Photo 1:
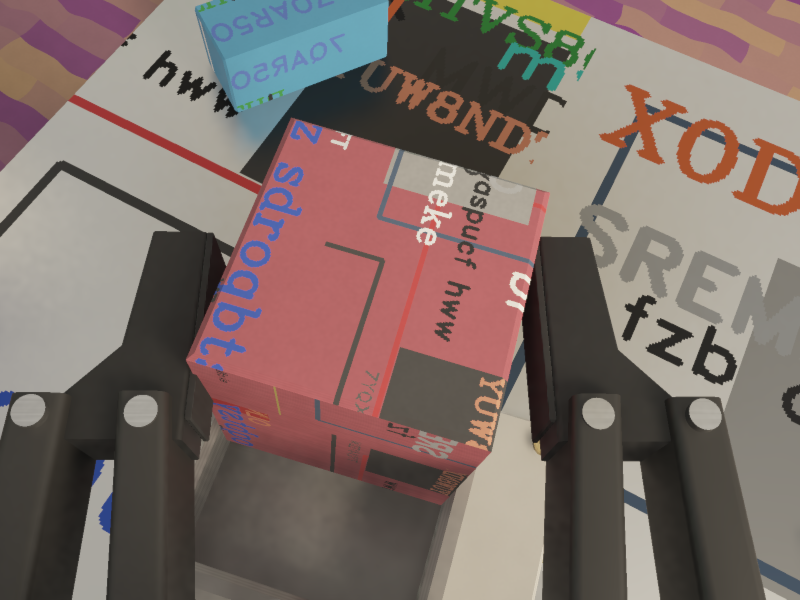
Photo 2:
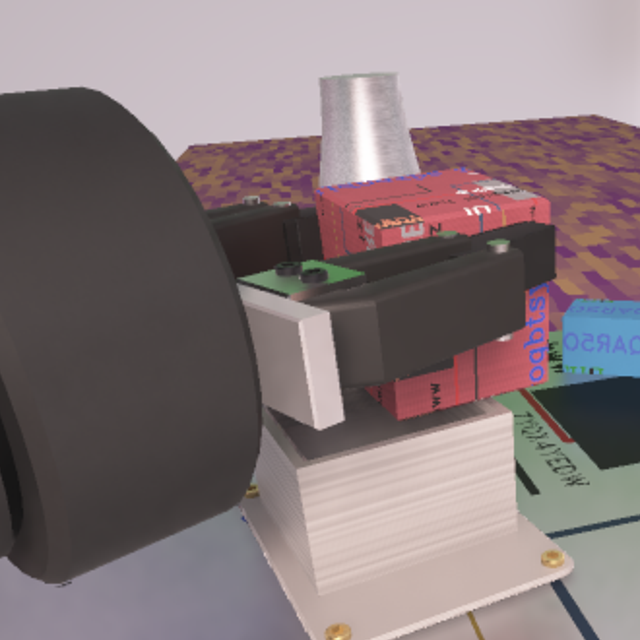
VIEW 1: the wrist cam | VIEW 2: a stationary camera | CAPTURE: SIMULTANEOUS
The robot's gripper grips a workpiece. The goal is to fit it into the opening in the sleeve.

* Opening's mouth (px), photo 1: [328, 468]
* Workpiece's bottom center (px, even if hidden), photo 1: [365, 372]
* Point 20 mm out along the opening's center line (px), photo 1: [322, 443]
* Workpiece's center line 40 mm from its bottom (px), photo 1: [378, 290]
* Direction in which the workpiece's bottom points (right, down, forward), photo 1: [-0.09, 0.41, 0.91]
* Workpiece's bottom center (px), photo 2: [438, 373]
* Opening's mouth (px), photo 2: [368, 400]
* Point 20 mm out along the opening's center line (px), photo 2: [359, 328]
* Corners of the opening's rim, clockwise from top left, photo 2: [257, 391], [415, 356], [489, 410], [308, 457]
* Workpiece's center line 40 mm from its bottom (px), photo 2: [429, 226]
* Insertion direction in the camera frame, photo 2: [0.05, 0.89, 0.46]
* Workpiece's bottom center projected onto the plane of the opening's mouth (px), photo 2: [439, 385]
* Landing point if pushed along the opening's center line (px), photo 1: [365, 377]
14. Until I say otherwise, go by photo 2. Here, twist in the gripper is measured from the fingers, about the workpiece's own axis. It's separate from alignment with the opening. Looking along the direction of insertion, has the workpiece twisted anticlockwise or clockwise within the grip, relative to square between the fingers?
clockwise
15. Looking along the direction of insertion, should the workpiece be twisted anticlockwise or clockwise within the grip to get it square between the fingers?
anticlockwise
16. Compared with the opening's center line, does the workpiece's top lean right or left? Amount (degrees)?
Right, 1°
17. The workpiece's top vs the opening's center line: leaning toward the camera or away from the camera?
Toward
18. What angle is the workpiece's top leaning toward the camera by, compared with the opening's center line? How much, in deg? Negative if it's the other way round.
3
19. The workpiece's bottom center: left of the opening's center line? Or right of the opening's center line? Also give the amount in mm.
Right, 19.4 mm
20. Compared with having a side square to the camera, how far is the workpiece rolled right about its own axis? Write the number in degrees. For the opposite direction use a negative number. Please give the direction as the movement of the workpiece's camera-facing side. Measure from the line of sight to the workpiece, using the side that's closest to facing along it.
25
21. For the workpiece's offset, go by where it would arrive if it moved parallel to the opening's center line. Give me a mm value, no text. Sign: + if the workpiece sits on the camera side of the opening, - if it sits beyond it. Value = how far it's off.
-6.0
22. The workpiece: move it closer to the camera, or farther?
Closer
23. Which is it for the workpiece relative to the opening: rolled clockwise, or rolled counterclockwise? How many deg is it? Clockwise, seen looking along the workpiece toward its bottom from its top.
Counterclockwise, 1°
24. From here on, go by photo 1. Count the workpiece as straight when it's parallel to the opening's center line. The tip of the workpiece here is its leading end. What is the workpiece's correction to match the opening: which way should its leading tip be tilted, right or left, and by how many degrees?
Right, 3 degrees
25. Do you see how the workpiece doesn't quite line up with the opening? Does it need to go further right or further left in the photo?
It needs to go further left.
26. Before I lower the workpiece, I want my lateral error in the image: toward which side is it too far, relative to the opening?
The right.
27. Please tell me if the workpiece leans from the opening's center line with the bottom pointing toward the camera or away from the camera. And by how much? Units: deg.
Away, 1°
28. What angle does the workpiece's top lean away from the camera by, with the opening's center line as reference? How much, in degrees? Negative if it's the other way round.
-1
